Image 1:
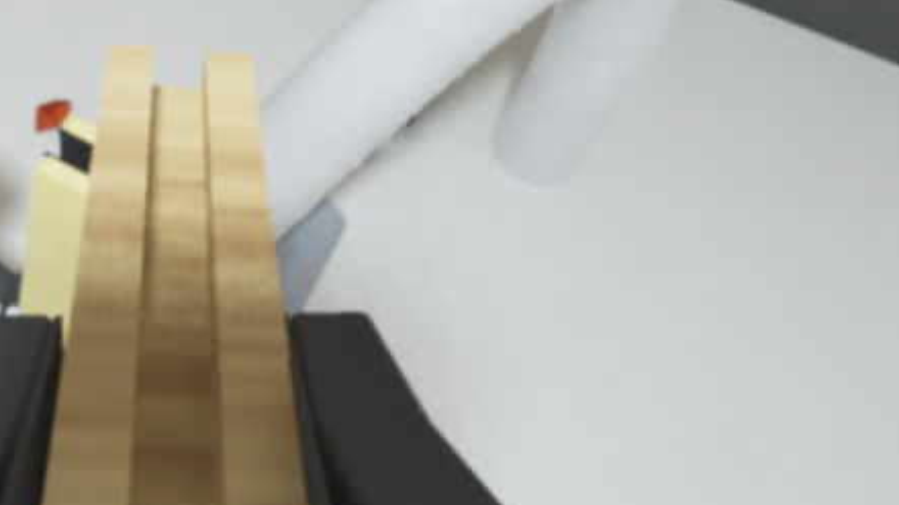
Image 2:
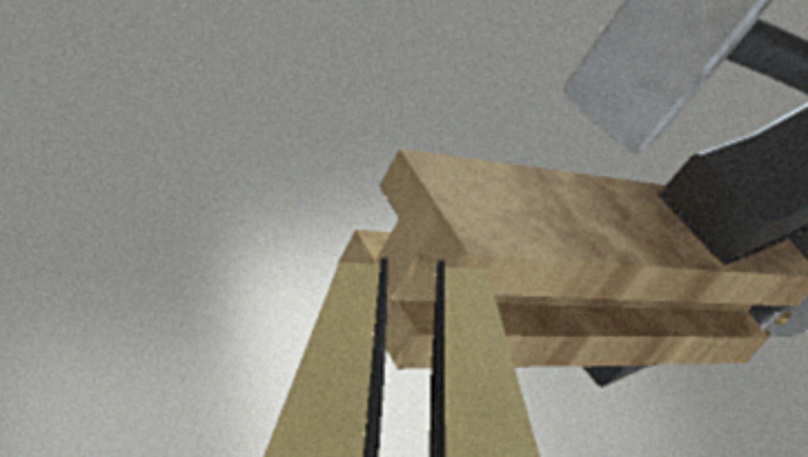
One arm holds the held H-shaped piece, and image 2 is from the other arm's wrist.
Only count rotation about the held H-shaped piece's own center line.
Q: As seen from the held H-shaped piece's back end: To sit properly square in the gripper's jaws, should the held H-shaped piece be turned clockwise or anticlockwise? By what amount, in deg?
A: 6° anticlockwise

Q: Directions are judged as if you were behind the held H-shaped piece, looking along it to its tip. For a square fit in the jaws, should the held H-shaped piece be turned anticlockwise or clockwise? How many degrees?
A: 6° anticlockwise

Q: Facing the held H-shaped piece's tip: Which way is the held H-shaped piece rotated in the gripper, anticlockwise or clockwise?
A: anticlockwise

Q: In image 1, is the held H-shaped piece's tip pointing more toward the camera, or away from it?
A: away
